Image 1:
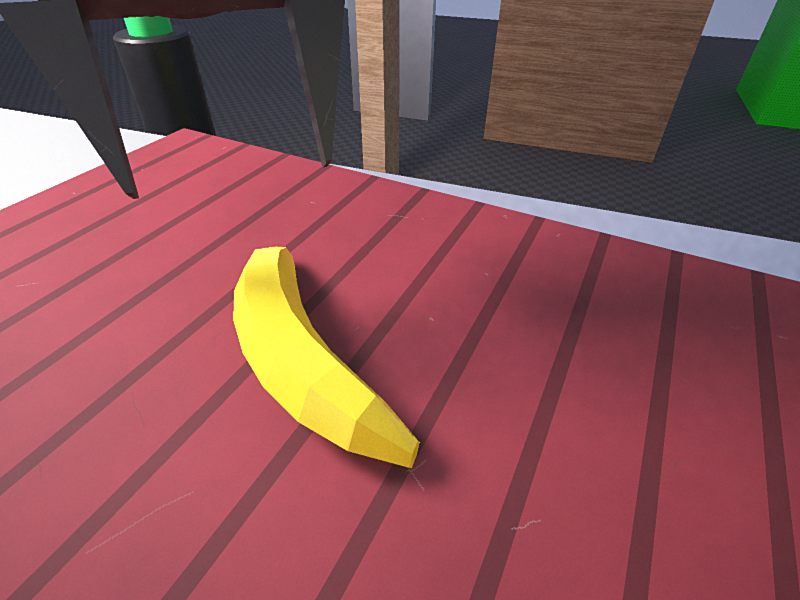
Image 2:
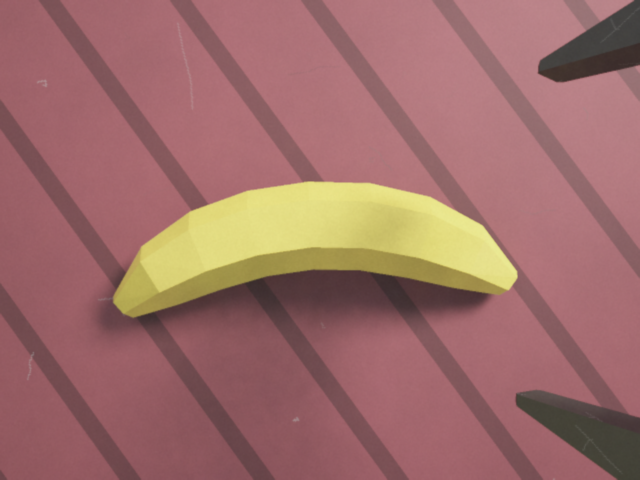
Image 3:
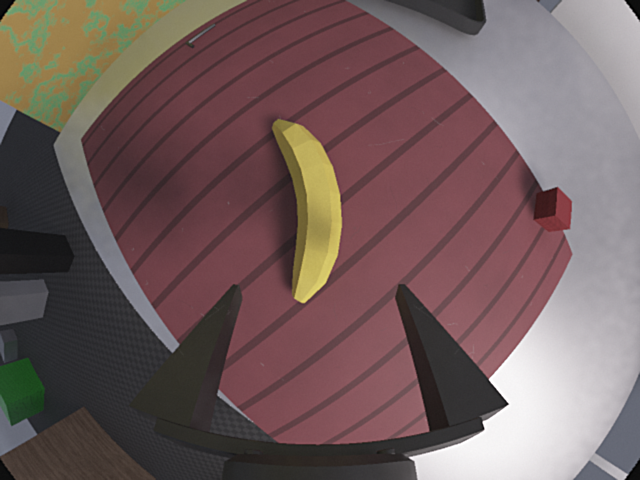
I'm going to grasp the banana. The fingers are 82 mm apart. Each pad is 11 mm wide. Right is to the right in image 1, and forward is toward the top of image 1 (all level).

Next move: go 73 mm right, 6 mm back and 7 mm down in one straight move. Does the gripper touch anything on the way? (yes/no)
no
